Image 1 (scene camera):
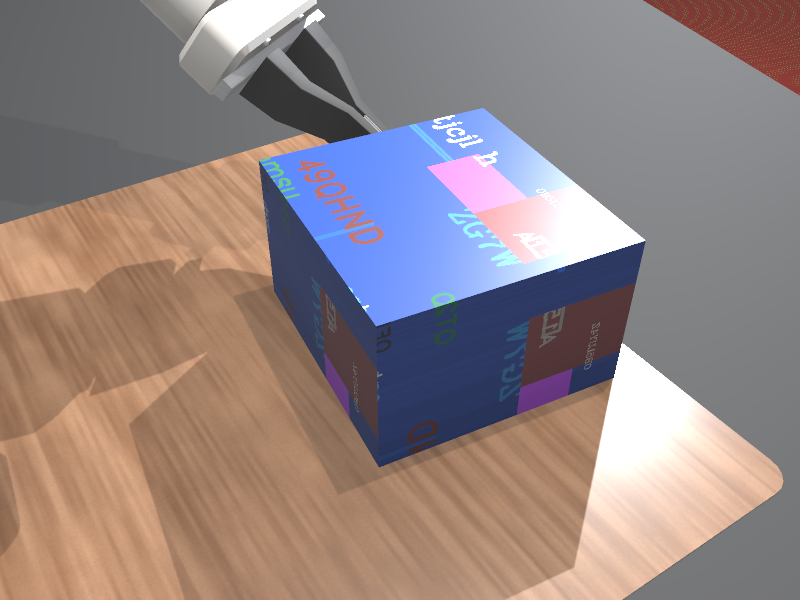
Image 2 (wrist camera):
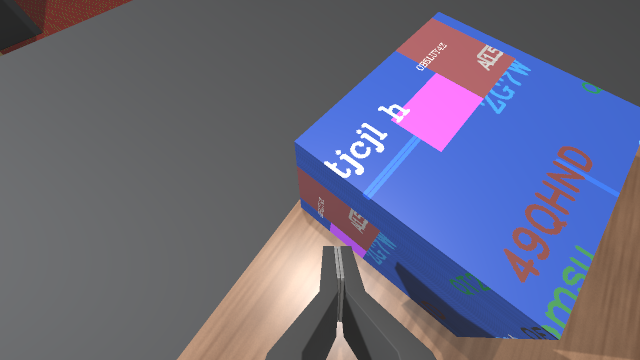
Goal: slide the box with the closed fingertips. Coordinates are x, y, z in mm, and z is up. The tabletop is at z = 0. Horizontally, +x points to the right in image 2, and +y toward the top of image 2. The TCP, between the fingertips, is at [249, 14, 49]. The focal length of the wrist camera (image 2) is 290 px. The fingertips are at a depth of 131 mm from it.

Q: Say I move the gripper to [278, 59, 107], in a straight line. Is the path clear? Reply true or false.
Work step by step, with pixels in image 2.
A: Path of the gripper's tip: [336, 267] to [429, 100]
Height above the table: 49 mm to 107 mm
After 24 mm, a finger hits the box at [375, 203].
Answer: false

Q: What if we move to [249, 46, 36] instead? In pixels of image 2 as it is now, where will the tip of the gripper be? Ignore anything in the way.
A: [333, 212]

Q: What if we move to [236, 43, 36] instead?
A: [309, 216]

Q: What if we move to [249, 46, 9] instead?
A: [330, 227]
